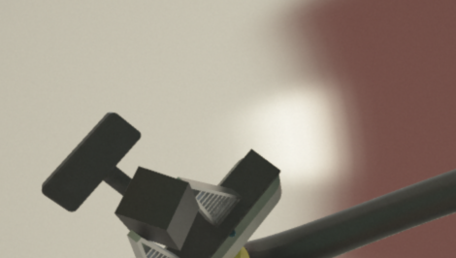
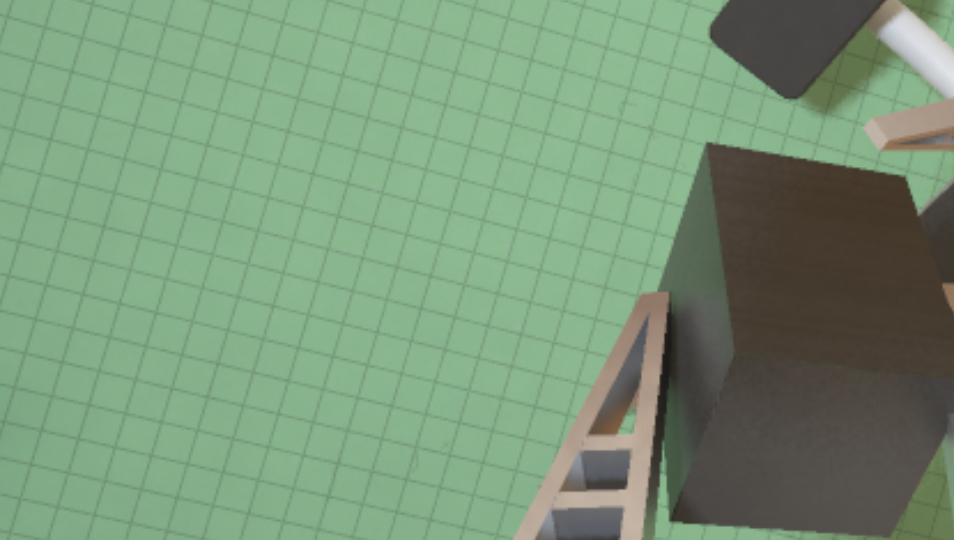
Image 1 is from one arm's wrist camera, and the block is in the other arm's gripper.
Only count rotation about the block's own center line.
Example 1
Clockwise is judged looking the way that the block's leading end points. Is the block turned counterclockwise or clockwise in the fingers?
Clockwise

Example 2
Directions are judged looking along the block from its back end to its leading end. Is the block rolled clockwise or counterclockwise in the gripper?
Clockwise
